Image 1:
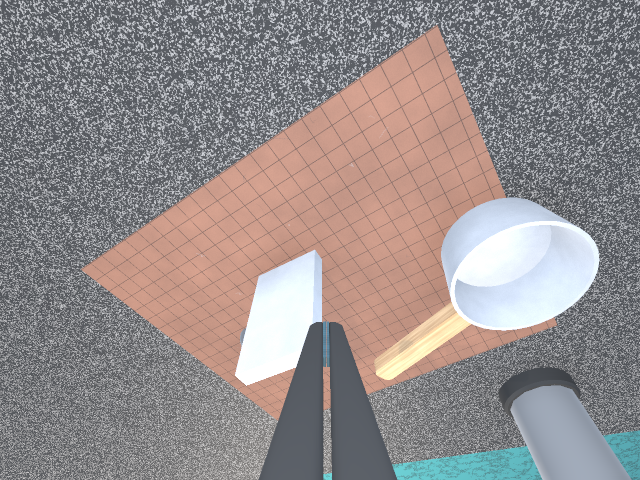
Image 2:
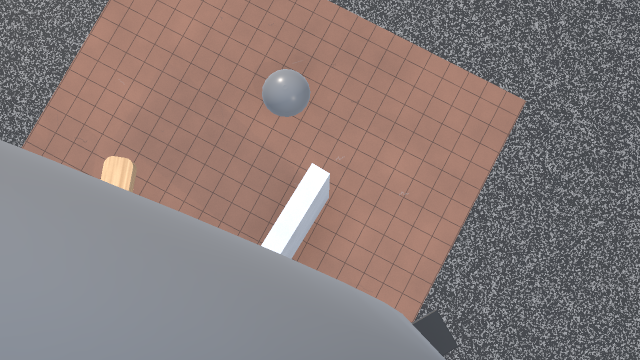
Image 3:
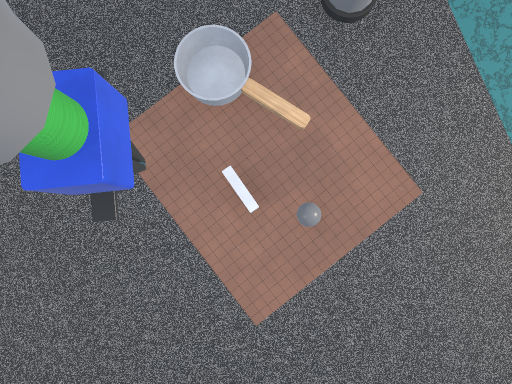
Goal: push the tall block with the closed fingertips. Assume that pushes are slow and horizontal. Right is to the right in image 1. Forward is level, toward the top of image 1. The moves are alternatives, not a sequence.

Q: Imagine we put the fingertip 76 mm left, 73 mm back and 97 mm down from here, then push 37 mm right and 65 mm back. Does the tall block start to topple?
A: Yes.

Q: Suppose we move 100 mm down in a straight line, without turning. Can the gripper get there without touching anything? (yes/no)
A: yes

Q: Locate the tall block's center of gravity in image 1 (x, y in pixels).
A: (284, 309)

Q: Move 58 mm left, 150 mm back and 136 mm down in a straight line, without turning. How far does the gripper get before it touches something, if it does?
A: About 125 mm
